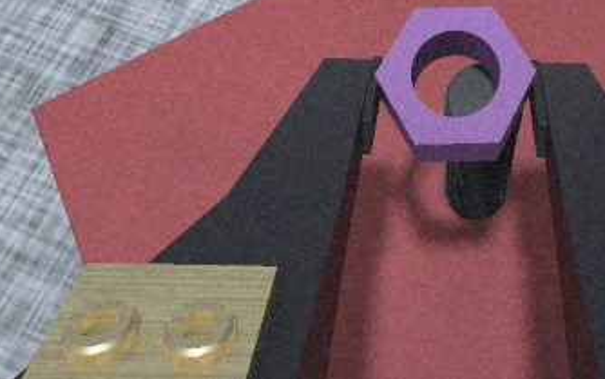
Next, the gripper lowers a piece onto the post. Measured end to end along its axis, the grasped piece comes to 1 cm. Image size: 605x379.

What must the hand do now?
Tilt the piece's tail end 4.9° farther from the camera, pivoting on its leading end. Move the piece 4 mm right. Then slide it straight on.
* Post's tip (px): (484, 98)
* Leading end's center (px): (455, 95)
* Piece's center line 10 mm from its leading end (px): (455, 73)
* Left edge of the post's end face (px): (446, 95)
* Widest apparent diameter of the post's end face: 77 px
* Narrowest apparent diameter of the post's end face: 73 px
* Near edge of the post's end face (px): (482, 135)
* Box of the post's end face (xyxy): [446, 62, 523, 135]
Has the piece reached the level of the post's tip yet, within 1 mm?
Yes
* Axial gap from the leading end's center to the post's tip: 1 mm
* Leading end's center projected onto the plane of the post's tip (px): (455, 97)
